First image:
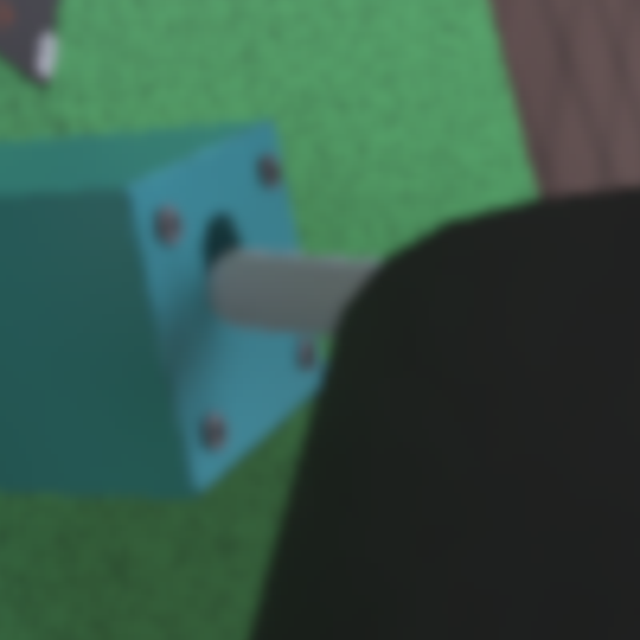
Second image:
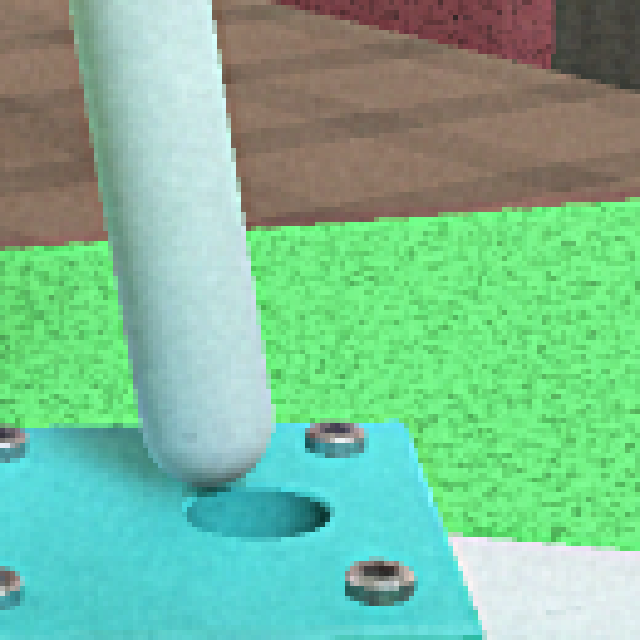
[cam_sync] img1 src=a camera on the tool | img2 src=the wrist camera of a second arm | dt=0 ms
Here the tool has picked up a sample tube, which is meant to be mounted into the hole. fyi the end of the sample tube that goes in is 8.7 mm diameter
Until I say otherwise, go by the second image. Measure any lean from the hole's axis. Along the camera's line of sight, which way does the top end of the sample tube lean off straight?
Toward the camera

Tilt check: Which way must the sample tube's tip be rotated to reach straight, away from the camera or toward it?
The tip must be rotated 4.7° toward the camera.

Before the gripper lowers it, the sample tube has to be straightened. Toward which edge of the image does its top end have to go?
Right

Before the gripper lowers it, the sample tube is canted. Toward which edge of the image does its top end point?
Left

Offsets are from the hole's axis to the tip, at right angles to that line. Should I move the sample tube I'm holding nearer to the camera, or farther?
I should move it nearer.

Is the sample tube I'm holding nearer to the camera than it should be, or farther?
It's farther than it should be.

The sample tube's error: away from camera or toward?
Away from the camera.

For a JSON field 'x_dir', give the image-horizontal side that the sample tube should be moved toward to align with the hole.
right
